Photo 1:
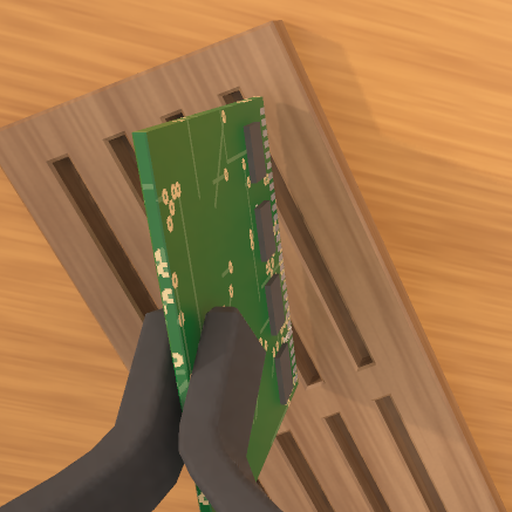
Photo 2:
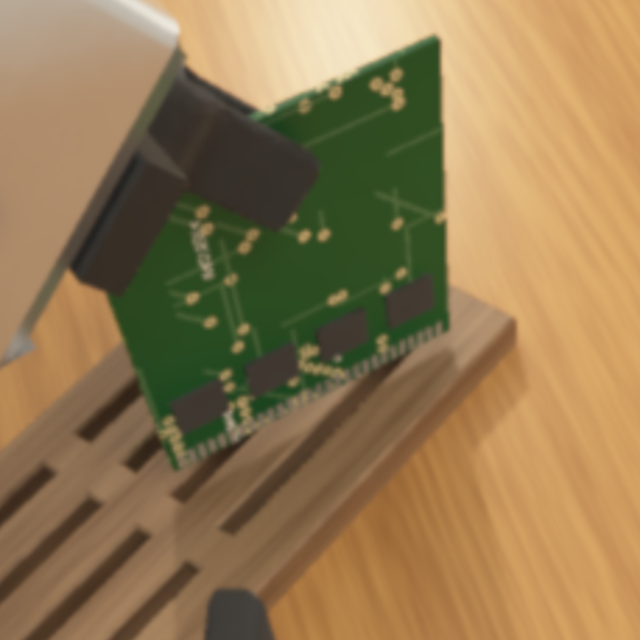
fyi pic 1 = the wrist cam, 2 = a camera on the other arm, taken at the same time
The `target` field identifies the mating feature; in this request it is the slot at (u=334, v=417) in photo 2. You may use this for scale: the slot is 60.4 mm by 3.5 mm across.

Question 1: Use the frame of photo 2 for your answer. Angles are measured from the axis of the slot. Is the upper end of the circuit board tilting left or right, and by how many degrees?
Right, 3 degrees

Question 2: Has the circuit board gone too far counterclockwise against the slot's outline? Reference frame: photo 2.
No

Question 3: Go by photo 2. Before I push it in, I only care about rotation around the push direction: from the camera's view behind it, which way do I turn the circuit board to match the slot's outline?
Counterclockwise

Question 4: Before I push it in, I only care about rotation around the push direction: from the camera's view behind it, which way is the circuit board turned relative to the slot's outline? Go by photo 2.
Clockwise

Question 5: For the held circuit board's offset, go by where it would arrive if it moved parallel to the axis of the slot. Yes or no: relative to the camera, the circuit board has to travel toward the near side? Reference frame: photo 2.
Yes

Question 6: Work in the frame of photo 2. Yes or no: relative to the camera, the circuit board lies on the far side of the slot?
Yes

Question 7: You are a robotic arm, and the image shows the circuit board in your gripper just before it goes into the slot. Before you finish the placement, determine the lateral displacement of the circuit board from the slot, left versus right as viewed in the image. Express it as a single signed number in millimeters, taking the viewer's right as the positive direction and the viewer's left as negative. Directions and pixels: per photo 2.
-2.6 mm

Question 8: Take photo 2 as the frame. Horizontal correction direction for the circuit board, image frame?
right

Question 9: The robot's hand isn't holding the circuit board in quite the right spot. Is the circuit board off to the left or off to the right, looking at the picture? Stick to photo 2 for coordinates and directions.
It's off to the left.

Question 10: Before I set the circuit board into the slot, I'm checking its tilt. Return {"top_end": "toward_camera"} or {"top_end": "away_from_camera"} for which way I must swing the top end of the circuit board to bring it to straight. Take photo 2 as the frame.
{"top_end": "away_from_camera"}

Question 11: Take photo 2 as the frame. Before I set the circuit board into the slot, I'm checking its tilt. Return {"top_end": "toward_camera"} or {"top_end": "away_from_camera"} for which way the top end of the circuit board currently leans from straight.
{"top_end": "toward_camera"}
